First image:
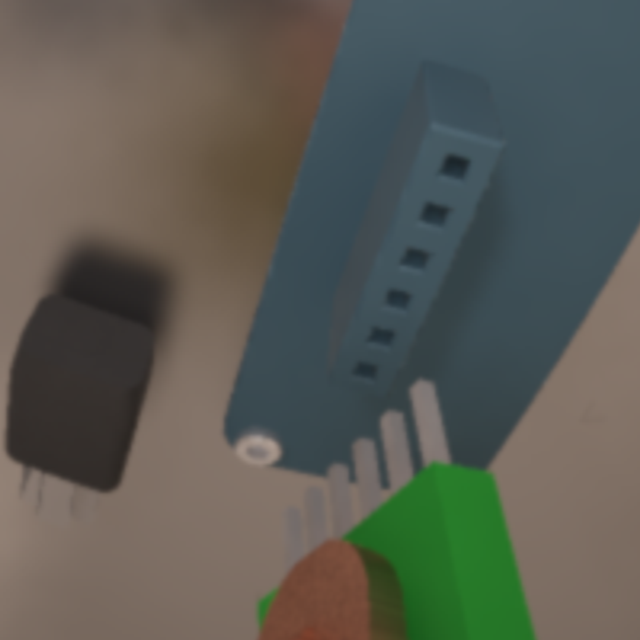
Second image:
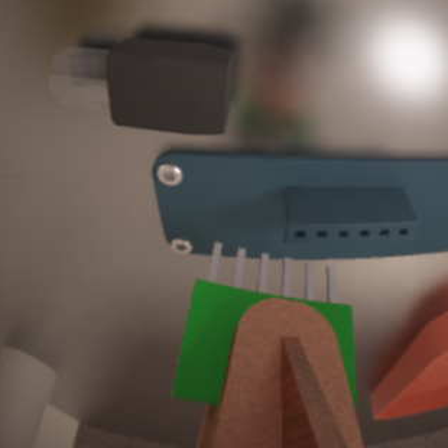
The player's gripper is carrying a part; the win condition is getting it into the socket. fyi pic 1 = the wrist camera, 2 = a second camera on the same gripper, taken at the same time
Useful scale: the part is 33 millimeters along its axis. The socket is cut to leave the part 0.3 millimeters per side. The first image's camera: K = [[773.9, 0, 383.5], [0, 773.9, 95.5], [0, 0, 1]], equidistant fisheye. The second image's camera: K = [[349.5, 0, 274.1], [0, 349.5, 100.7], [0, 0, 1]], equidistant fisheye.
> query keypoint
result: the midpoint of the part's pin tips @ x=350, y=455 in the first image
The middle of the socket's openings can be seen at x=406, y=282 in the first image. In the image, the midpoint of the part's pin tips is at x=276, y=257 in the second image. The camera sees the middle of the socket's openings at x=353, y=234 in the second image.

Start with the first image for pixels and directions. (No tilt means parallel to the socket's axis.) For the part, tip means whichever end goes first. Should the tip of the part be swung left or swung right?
It should be swung right.

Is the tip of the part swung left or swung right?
It's swung left.

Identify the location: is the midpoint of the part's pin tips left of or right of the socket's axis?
left

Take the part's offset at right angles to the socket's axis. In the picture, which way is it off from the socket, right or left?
left

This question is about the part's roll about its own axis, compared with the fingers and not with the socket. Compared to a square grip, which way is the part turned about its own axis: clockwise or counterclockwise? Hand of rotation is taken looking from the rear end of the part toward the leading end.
counterclockwise

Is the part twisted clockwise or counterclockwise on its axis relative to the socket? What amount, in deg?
14° clockwise

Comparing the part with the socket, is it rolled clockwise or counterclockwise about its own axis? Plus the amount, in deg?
14° clockwise

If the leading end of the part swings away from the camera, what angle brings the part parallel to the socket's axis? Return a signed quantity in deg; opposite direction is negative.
+6

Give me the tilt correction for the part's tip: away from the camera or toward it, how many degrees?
Away from the camera, 6°

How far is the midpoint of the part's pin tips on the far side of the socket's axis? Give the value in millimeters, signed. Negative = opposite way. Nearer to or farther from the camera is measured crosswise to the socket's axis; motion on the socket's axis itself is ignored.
+17.4
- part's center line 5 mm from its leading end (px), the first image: x=355, y=498
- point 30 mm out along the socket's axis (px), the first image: x=417, y=572
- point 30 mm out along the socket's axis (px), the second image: x=378, y=350
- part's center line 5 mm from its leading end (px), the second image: x=274, y=277
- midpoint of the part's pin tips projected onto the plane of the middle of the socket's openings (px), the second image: x=275, y=234
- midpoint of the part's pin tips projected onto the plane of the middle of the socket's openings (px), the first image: x=352, y=406

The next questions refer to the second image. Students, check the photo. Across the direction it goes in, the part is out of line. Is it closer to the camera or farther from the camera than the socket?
Closer
